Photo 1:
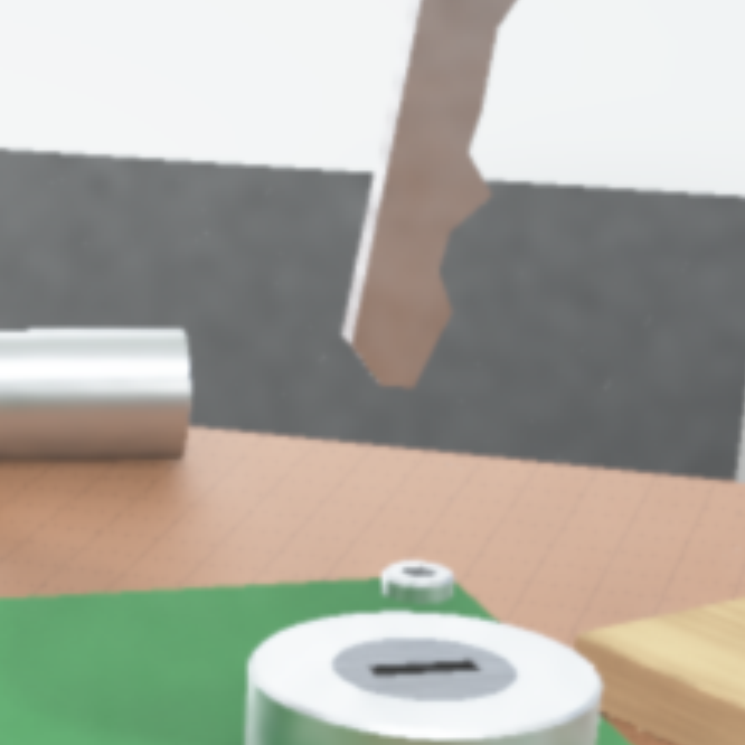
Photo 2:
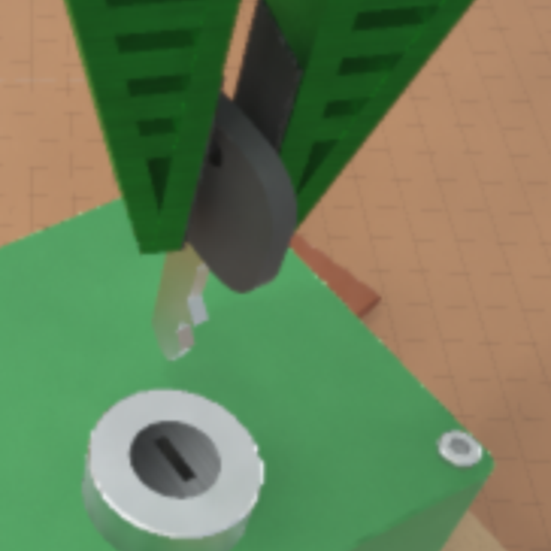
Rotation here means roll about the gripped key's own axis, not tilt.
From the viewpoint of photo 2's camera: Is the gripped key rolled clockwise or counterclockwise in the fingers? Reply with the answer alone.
counterclockwise
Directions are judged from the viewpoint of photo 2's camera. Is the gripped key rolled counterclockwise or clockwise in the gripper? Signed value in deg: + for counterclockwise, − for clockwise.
19
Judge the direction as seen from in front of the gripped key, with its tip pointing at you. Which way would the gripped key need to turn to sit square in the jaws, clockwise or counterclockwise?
counterclockwise
